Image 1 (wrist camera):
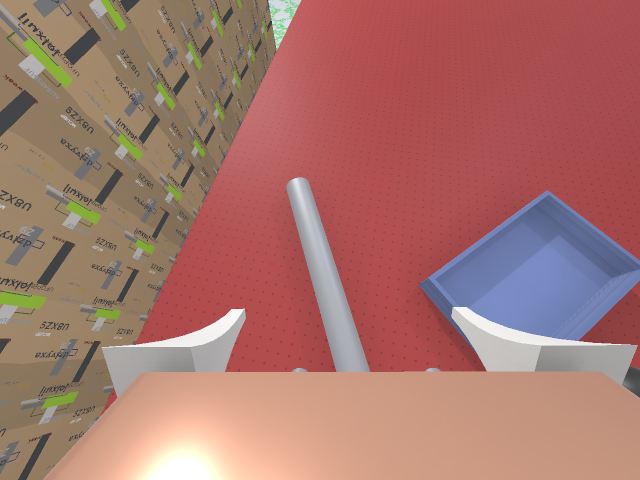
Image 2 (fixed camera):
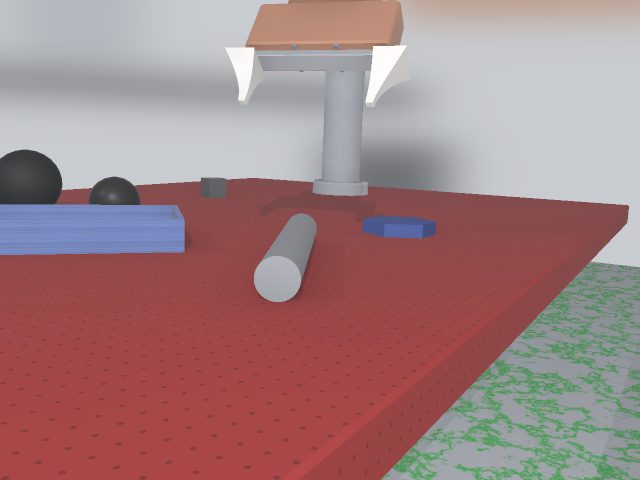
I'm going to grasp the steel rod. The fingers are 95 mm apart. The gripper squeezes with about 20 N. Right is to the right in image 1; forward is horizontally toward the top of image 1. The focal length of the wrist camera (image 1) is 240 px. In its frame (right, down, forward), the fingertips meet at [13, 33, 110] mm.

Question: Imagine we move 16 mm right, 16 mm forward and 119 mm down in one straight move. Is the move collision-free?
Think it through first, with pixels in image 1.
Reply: Path of the gripper's tip: [347, 312] to [353, 311]
Height above the table: 113 mm to -6 mm
After 115 mm, a finger hits the table at [405, 313].
Answer: No.

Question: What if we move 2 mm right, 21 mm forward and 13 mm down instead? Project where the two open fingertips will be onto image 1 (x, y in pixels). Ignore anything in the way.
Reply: [262, 277] and [436, 275]

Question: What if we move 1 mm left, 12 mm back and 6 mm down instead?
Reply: [244, 340] and [448, 339]
